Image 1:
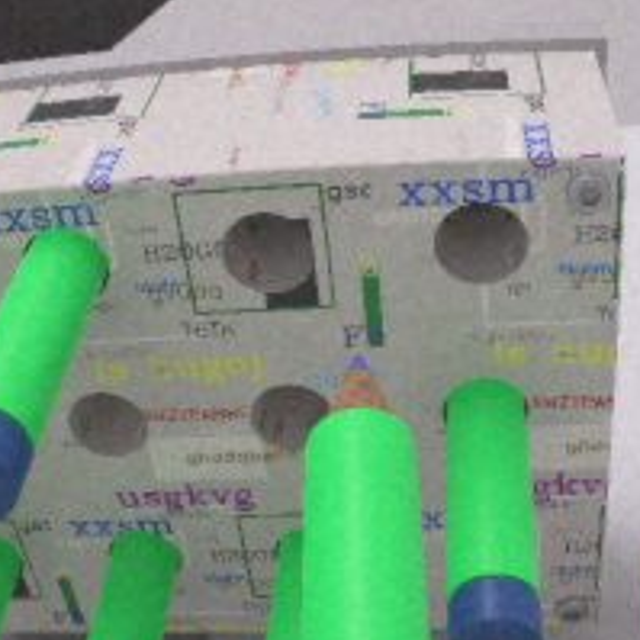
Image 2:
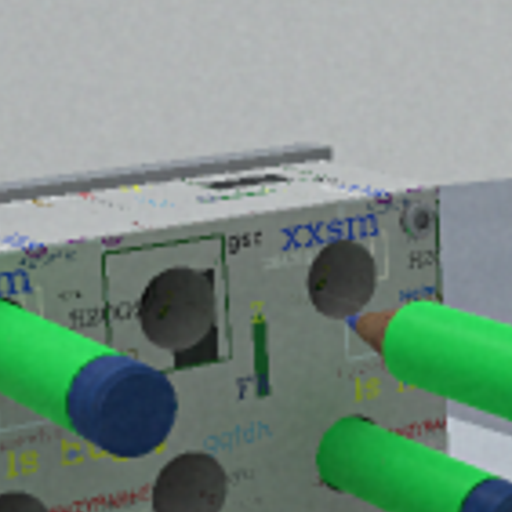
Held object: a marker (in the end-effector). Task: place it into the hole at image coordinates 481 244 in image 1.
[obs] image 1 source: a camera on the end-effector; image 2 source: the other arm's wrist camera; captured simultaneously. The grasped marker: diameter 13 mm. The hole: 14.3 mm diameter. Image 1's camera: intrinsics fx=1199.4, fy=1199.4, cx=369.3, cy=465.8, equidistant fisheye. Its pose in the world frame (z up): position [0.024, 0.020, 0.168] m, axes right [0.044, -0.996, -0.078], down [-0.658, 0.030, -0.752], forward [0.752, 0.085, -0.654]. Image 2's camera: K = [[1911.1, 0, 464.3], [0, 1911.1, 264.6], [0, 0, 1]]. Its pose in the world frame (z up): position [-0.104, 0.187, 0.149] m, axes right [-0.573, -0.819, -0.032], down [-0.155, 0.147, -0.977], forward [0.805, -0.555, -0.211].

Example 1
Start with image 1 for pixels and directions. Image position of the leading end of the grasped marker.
(358, 359)

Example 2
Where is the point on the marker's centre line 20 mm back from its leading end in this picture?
(360, 462)

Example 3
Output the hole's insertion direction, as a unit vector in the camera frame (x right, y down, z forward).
[0.04, -0.66, 0.75]

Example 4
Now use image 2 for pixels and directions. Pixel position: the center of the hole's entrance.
(342, 279)

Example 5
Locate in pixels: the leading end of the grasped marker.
(349, 320)

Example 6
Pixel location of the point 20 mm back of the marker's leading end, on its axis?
(425, 345)

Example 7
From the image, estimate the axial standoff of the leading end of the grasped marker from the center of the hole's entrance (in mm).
30 mm

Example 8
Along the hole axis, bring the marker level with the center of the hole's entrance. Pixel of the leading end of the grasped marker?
(258, 289)

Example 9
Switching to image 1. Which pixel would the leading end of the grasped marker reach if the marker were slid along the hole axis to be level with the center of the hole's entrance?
(368, 243)

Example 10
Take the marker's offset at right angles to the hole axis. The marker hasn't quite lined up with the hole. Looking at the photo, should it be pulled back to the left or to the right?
It should be pulled back to the right.

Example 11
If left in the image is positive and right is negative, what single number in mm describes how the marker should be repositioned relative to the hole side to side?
-17 mm

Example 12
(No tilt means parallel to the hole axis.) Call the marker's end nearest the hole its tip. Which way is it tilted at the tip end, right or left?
left

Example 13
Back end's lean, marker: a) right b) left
a

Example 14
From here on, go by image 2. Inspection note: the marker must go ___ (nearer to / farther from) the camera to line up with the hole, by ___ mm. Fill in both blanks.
Farther from, 16 mm

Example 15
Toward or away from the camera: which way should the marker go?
Away from the camera

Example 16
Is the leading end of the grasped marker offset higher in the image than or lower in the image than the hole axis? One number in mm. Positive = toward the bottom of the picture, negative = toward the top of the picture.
6

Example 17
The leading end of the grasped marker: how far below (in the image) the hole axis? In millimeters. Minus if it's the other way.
6
